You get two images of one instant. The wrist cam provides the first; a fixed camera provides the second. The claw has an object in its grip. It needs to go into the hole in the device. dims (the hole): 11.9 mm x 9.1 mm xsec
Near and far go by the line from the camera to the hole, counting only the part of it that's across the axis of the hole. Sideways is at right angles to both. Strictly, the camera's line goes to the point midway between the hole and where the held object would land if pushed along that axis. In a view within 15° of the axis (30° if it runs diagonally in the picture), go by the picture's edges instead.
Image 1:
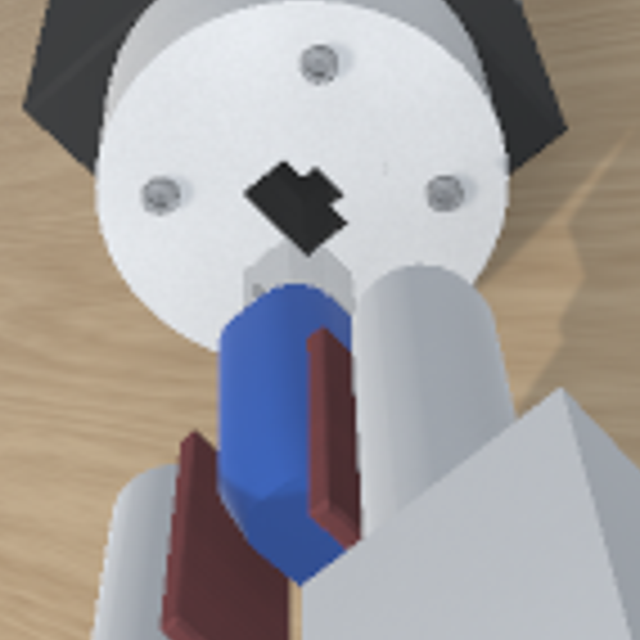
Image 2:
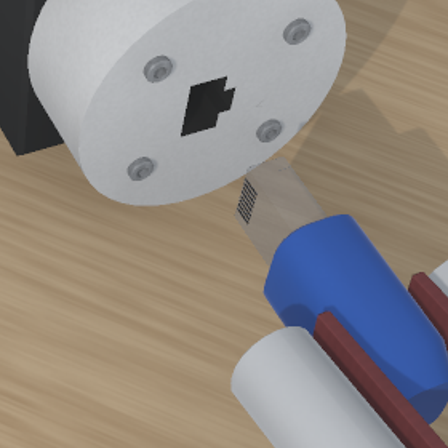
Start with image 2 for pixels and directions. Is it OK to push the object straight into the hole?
Yes. It's lined up and straight, so push it straight in.
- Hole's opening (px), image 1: (295, 208)
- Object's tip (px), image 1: (299, 286)
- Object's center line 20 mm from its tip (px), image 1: (307, 383)
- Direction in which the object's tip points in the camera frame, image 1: [-0.10, -0.49, 0.87]
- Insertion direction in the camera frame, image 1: [-0.09, -0.49, 0.86]
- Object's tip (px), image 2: (257, 185)
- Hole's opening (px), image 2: (203, 107)
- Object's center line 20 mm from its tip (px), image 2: (323, 279)
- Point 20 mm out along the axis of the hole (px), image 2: (263, 193)
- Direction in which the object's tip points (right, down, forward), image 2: [-0.45, -0.75, 0.49]
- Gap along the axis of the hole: 18.4 mm
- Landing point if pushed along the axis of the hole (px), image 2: (203, 106)
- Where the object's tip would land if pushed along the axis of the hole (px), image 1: (294, 208)
